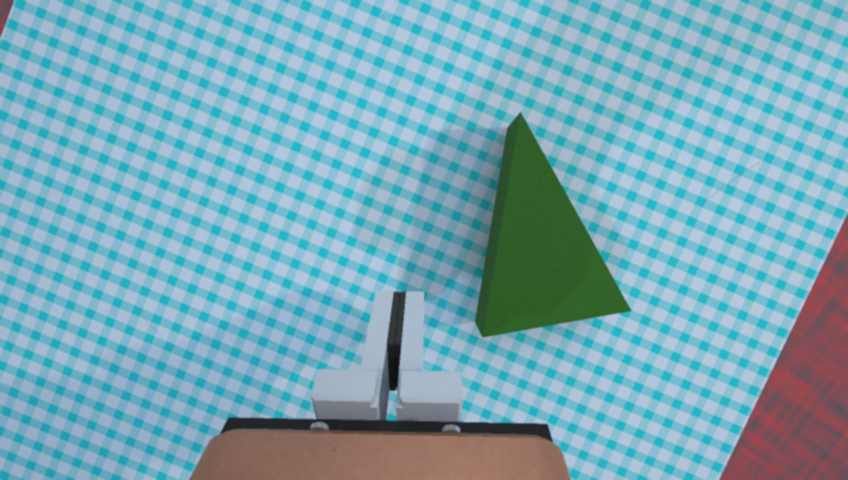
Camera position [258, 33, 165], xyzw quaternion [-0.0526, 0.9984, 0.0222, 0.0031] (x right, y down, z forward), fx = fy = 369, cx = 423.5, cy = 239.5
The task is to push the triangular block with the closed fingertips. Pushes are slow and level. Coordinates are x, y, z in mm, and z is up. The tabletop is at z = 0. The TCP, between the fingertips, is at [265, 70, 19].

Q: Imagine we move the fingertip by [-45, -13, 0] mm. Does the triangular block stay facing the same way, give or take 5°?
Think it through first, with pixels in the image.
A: The push goes from [400, 314] to [517, 295].
In the image, it goes mostly right.
The center of mass is at [536, 252]. Projected to the push's height, it's at [541, 253].
The push's line passes below the center of mass.
Pushing right, below the center of mass, turns it counterclockwise.
Answer: No
